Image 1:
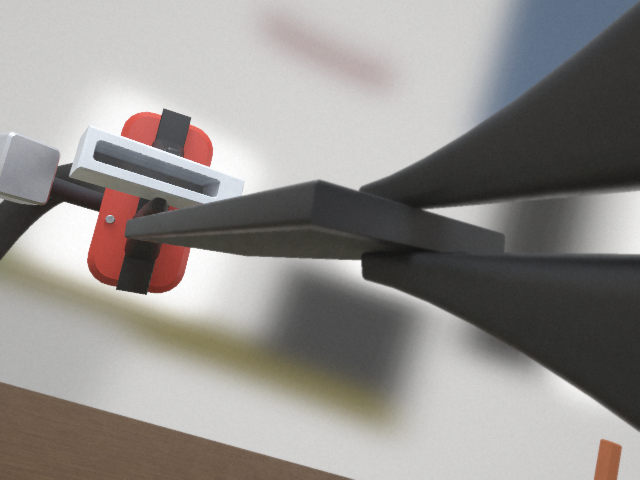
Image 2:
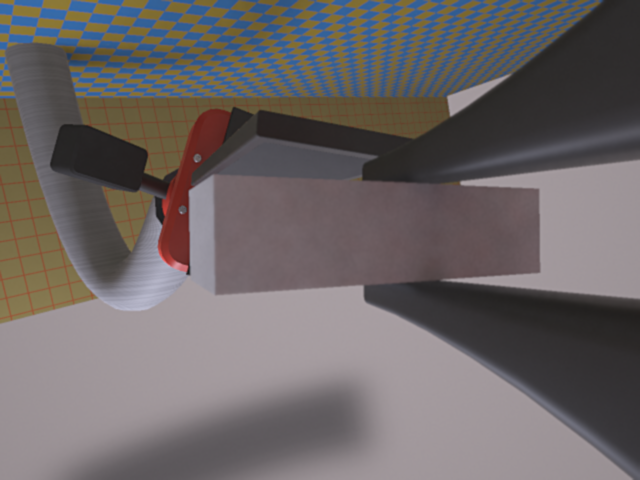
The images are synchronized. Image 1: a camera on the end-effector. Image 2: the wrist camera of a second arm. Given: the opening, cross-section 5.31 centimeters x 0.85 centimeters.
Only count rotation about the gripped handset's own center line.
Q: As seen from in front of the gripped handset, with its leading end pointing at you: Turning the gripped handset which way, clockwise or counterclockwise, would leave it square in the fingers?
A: Clockwise
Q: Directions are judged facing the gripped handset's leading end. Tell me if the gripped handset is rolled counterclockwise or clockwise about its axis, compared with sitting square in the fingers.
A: Counterclockwise
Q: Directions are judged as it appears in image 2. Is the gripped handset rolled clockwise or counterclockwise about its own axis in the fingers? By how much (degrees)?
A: 11.3 degrees counterclockwise
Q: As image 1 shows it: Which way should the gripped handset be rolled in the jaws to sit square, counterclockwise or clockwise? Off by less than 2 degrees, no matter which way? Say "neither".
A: Counterclockwise
